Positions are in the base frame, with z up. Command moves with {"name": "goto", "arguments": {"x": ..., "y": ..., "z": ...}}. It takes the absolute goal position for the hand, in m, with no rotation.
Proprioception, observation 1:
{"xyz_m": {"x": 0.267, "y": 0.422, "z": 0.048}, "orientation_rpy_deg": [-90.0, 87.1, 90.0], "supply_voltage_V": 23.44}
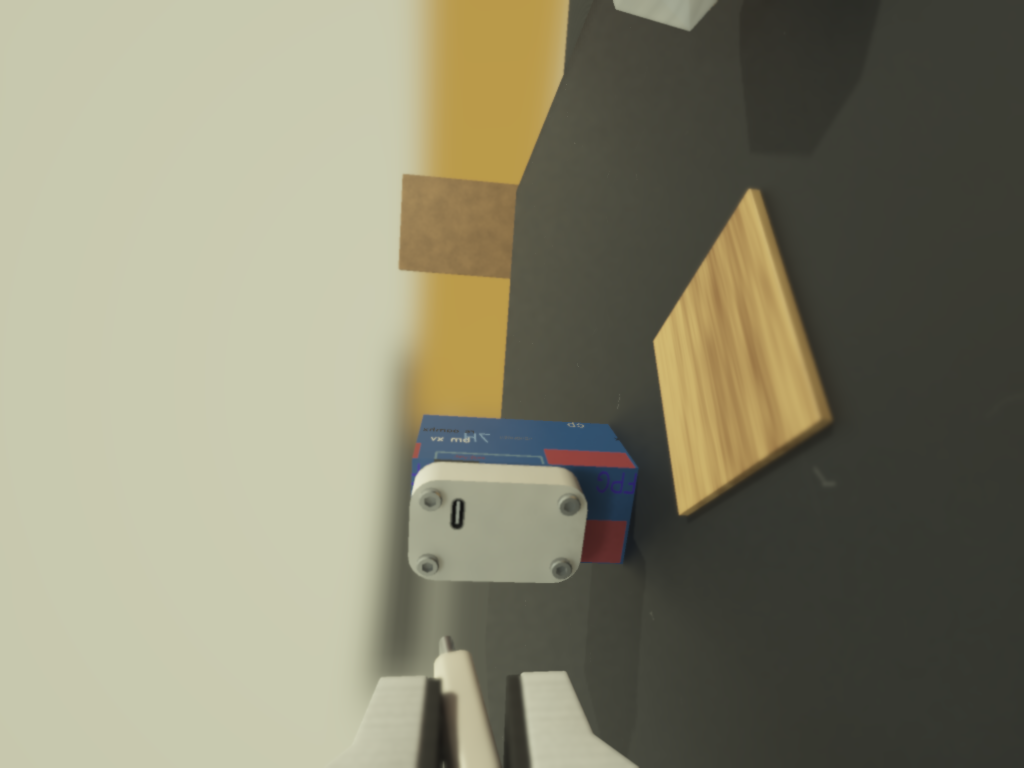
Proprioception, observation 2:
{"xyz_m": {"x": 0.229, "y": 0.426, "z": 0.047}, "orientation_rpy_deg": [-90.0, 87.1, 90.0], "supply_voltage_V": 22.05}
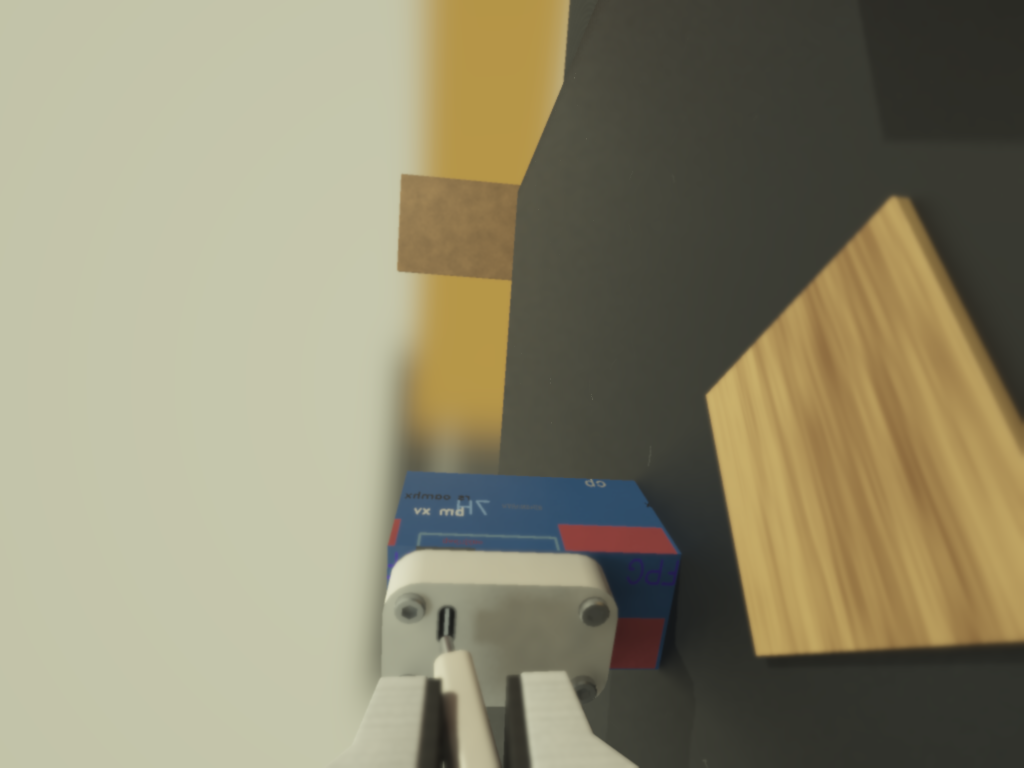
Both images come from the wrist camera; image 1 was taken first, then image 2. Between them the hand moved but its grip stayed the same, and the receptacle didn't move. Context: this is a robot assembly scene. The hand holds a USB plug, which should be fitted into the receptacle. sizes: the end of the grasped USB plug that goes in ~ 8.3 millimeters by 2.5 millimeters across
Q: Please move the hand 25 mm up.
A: {"name": "goto", "arguments": {"x": 0.229, "y": 0.426, "z": 0.072}}
